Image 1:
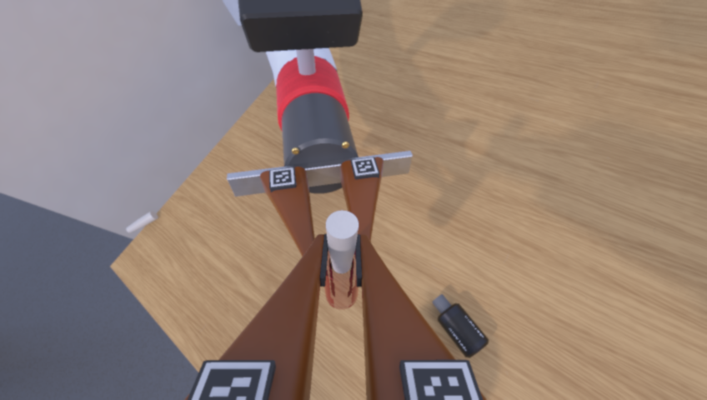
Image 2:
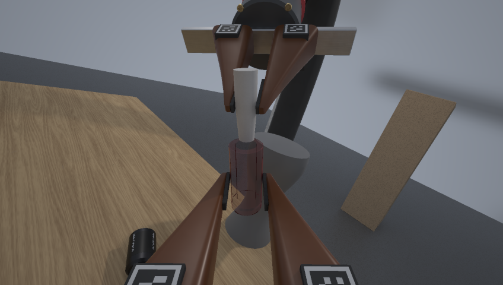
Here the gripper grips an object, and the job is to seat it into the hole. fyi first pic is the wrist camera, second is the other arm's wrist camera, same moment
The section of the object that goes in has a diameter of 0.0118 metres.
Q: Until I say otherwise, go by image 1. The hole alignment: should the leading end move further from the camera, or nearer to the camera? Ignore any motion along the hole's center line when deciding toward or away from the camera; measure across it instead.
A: further
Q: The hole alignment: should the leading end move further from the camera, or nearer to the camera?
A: further
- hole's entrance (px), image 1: (341, 261)
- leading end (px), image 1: (341, 264)
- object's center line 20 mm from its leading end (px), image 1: (341, 246)
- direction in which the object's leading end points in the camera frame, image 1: [-0.04, 0.58, 0.82]
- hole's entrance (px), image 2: (246, 144)
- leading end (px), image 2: (246, 139)
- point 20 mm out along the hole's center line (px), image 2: (245, 111)
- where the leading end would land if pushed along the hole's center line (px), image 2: (246, 142)
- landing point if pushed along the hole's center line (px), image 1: (341, 266)
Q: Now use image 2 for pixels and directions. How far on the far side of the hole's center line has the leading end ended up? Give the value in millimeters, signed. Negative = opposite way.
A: +2.6
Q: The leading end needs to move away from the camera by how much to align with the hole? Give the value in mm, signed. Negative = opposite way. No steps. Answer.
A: -2.6
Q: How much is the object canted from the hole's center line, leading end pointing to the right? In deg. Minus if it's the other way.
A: 0
